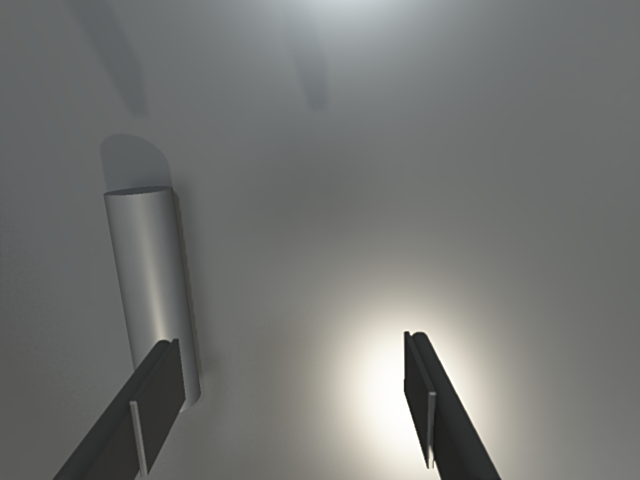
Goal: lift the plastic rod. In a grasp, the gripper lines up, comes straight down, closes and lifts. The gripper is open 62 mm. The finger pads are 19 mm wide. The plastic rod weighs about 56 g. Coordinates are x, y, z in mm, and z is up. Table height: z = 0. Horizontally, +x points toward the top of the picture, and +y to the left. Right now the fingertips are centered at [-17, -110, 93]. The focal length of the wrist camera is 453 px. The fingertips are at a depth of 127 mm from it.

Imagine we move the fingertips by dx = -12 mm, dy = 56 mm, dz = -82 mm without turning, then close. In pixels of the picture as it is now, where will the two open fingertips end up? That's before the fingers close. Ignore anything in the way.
[114, 301] and [248, 296]

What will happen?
It's held firmly, and lifts cleanly.
